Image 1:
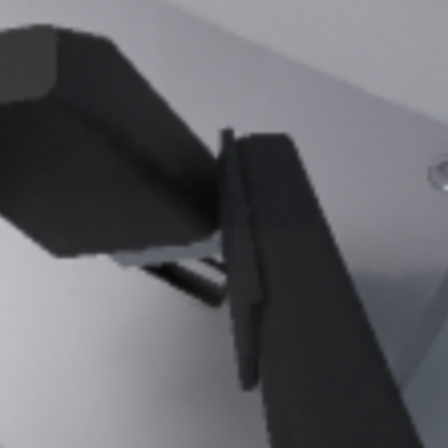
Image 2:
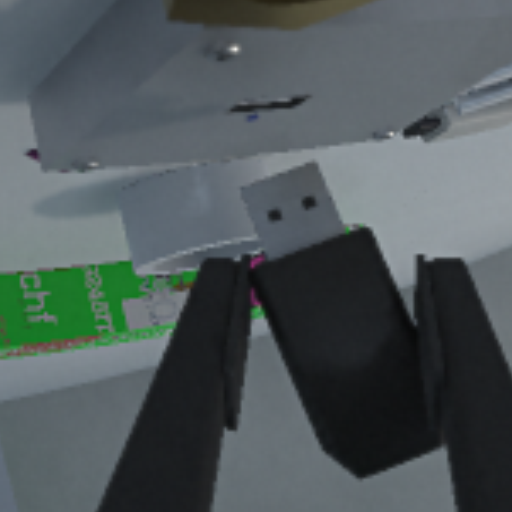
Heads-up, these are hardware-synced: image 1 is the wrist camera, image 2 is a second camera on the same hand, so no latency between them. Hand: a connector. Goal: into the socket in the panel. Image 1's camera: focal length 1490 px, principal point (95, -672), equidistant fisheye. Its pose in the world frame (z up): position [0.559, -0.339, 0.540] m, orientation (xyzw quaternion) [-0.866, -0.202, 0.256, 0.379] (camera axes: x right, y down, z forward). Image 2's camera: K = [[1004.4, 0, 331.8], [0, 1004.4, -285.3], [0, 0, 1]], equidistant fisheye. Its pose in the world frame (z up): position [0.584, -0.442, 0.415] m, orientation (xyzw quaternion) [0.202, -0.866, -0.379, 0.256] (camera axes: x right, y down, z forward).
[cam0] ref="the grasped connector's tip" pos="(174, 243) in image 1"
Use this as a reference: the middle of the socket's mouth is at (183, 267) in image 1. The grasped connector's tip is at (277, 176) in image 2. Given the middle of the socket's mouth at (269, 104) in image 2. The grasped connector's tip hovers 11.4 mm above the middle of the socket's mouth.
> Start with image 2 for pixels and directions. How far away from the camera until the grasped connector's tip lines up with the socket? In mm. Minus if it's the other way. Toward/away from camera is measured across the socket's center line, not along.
0.6
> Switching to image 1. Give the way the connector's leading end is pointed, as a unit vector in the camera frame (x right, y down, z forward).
[0.38, 0.76, 0.53]
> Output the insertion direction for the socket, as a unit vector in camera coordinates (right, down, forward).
[0.29, 0.76, 0.58]
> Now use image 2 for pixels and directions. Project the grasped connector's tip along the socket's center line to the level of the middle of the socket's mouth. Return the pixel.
(257, 106)
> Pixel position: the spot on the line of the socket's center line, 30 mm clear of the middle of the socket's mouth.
(326, 290)
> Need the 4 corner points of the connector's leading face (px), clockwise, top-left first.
(238, 187), (316, 159), (315, 164), (240, 191)
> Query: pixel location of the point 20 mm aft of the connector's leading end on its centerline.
(329, 299)
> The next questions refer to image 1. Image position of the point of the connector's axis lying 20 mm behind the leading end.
(103, 180)
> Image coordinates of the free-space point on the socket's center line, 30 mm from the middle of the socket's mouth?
(107, 187)
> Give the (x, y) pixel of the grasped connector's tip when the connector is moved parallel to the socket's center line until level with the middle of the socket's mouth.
(199, 270)
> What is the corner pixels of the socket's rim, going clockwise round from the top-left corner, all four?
(150, 224), (243, 272), (218, 310), (125, 261)
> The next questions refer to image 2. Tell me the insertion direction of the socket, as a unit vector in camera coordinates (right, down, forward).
[-0.29, -0.76, 0.58]
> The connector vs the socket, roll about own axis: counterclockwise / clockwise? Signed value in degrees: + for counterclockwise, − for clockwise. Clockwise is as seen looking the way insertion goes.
35
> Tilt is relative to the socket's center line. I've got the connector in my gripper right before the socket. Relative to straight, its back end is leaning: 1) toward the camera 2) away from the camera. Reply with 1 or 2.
2
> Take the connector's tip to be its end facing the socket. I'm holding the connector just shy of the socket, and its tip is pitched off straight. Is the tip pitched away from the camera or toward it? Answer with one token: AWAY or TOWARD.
TOWARD
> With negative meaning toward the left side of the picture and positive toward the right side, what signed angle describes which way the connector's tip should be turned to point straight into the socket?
+5°
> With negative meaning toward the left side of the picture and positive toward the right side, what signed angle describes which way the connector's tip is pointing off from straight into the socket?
-5°
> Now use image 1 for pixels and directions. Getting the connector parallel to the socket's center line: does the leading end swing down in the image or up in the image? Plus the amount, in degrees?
3° up
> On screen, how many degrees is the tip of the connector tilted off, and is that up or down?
3°, down
